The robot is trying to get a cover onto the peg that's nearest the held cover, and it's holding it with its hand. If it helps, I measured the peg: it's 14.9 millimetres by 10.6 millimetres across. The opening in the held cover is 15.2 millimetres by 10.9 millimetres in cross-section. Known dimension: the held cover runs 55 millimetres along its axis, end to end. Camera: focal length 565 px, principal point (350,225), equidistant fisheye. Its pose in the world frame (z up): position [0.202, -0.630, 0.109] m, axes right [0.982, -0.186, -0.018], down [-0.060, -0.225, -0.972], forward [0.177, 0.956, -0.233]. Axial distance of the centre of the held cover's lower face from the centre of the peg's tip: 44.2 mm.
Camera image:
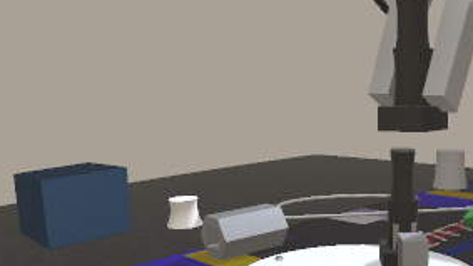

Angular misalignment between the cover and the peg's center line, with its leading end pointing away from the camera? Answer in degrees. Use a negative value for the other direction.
0
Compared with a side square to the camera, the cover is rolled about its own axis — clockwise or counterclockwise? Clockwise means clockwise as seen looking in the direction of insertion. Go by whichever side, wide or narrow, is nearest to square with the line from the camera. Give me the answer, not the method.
Clockwise
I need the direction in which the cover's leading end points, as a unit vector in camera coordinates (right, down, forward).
[0.02, 0.97, 0.23]
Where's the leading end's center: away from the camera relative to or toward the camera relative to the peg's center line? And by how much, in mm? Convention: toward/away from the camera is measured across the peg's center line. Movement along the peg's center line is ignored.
Can't tell exactly from this view: somewhere between 9 mm toward and 3 mm away. I'd look again from closer, or from another side.
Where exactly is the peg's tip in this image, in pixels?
(412,236)
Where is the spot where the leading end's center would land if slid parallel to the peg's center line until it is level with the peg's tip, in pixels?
(413,237)
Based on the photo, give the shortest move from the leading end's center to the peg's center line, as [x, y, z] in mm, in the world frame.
[0.3, 1.8, 0.0]
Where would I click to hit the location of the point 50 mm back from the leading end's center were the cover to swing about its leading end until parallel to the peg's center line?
(412,4)
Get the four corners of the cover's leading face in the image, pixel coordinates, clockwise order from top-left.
(376,130), (406,127), (449,129), (422,132)
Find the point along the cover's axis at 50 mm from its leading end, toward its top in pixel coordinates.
(412,4)
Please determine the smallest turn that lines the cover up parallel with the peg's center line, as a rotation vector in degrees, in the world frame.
[0, 0, 0]
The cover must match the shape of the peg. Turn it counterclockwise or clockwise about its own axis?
Counterclockwise
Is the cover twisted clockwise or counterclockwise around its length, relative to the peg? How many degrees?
Clockwise, 38°
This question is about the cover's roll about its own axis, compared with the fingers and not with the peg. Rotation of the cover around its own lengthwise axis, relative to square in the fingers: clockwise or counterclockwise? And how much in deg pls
0°
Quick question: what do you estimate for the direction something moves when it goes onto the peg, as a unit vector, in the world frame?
[0.00, 0.00, -1.00]
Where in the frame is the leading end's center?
(413,129)
